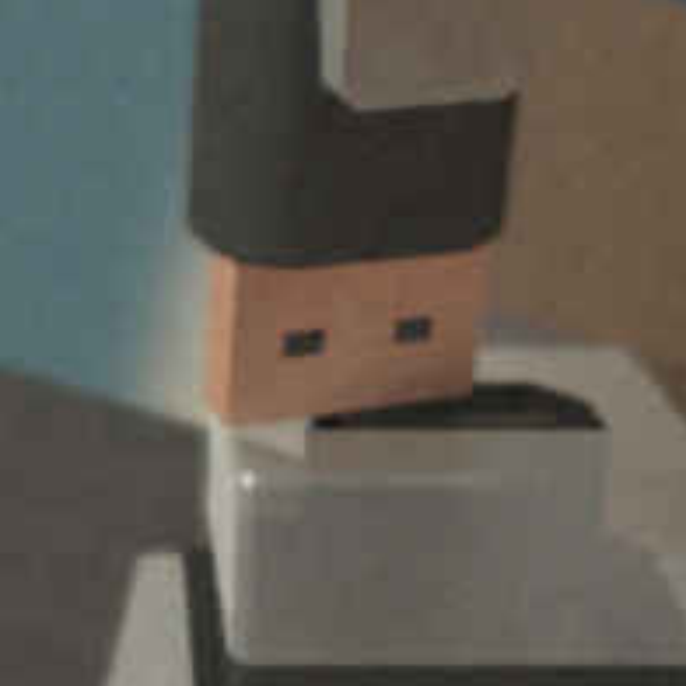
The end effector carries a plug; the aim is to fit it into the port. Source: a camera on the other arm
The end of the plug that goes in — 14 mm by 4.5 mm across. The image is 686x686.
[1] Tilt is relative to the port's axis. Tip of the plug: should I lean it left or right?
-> Right.

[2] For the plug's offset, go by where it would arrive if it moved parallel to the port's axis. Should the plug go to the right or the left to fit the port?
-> It should go to the right.

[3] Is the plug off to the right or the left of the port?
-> It's off to the left.

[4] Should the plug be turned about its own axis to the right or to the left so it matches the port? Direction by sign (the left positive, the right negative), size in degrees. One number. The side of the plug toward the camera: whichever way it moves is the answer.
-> 18.2

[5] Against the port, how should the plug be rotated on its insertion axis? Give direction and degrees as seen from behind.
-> Clockwise 18.2°

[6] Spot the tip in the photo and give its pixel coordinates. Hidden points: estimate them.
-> (331, 393)

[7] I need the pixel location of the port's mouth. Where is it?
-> (450, 405)

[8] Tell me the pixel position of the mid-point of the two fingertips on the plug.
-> (363, 58)

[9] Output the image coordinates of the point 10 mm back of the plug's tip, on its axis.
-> (346, 212)

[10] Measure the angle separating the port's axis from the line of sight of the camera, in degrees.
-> 62.6

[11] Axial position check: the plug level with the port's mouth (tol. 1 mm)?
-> Yes

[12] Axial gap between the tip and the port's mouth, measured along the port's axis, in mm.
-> 0.4 mm

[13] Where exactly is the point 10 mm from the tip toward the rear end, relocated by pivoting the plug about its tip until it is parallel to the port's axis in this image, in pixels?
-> (339, 212)

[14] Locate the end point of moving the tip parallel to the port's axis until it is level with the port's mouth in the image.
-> (331, 400)
